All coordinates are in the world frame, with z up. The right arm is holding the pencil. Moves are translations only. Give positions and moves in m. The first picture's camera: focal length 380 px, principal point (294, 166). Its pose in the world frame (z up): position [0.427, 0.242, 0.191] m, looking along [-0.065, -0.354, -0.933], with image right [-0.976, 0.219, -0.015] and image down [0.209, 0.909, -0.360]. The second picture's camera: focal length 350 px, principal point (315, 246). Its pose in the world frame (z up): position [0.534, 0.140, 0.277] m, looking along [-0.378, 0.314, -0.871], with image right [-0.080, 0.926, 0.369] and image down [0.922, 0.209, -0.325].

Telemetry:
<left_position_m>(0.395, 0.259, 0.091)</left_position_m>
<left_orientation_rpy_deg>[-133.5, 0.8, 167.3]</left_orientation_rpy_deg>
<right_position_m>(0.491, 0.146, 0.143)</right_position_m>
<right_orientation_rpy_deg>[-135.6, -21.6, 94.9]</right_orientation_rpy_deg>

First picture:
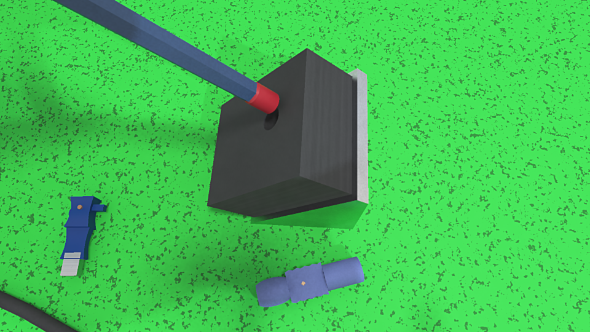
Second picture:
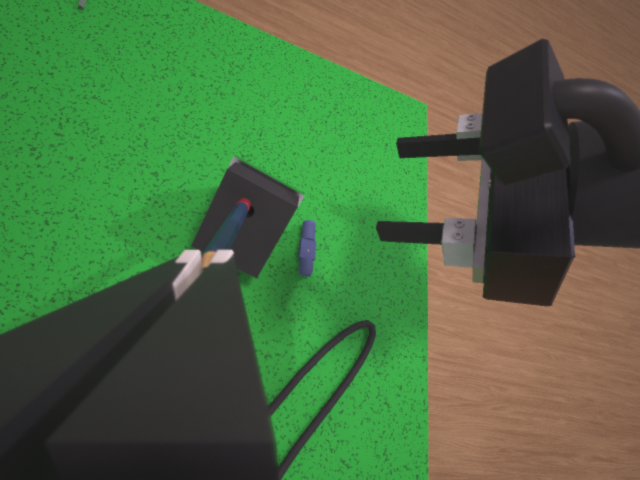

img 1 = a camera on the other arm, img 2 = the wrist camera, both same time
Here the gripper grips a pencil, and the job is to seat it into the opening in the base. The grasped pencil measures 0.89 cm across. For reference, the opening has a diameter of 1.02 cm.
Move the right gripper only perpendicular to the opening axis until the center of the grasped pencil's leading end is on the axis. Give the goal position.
(0.495, 0.149, 0.140)
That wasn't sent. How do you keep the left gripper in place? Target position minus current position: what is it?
(0.000, 0.000, 0.000)
